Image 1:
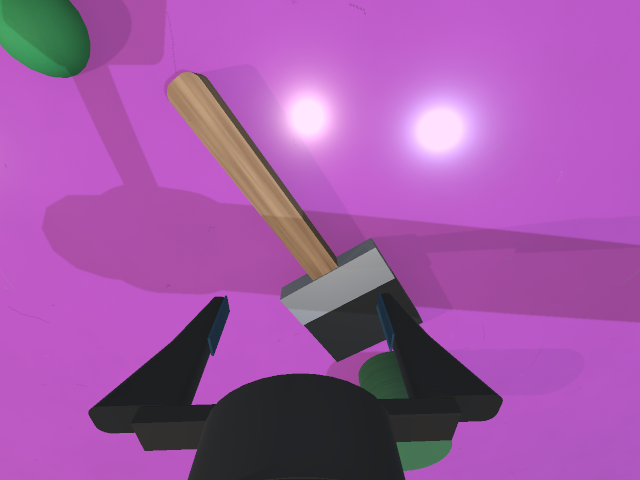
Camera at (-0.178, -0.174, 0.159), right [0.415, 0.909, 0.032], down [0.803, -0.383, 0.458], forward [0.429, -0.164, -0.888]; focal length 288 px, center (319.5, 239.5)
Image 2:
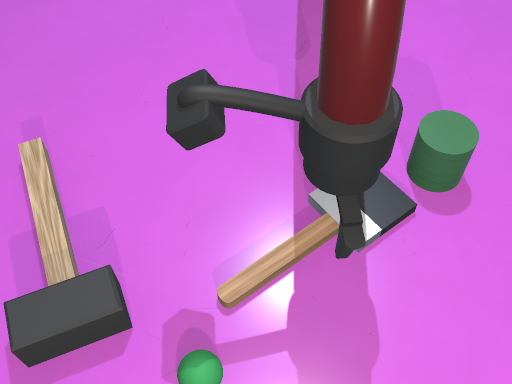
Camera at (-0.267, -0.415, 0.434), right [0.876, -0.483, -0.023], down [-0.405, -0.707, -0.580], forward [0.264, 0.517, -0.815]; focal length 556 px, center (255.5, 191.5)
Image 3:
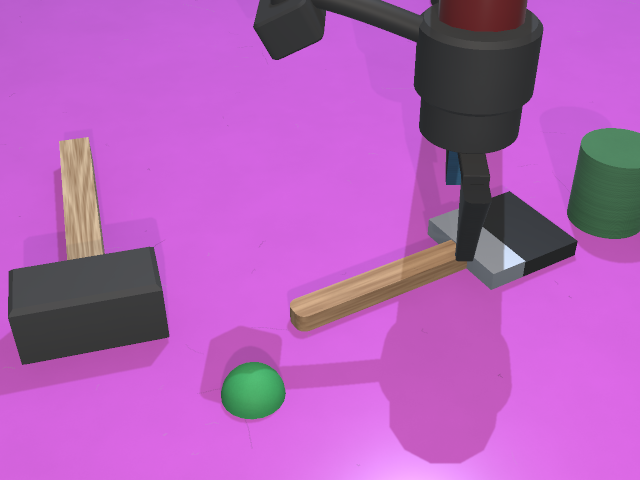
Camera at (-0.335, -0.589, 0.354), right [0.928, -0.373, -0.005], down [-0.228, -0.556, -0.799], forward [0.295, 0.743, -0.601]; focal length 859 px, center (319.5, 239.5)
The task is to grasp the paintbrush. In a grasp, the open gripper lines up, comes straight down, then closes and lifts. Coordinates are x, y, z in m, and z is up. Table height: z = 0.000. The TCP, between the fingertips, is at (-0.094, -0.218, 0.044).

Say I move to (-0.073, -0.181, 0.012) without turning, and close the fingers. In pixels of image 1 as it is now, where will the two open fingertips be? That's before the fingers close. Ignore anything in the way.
(311, 274) and (432, 271)

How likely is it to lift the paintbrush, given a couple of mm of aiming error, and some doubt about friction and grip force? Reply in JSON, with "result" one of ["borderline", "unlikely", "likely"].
{"result": "unlikely"}
